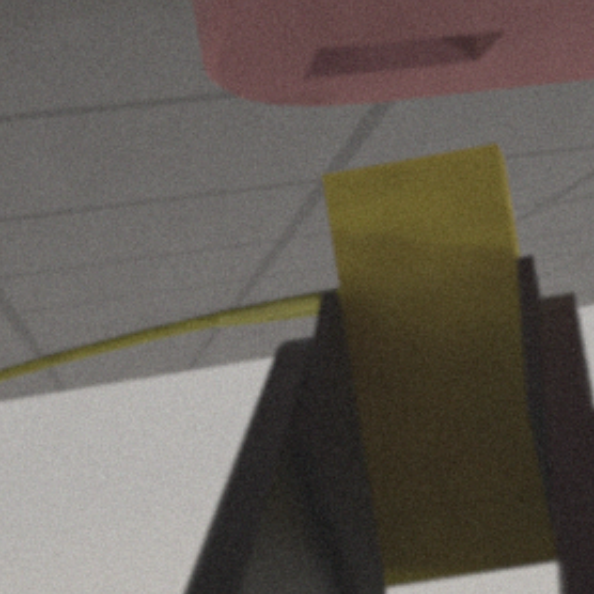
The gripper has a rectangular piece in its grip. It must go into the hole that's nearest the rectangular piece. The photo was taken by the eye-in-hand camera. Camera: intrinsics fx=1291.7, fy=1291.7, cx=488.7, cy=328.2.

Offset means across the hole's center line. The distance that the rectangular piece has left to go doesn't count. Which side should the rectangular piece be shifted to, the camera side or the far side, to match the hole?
The camera side, 1.7 mm.
